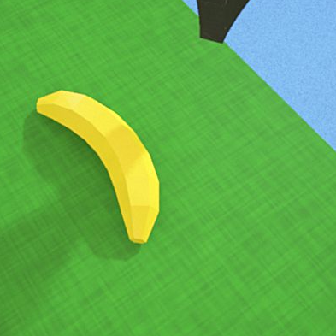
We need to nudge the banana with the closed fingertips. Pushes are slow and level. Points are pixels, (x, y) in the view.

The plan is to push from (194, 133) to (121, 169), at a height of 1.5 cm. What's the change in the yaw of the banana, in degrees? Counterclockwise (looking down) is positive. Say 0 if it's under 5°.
-27
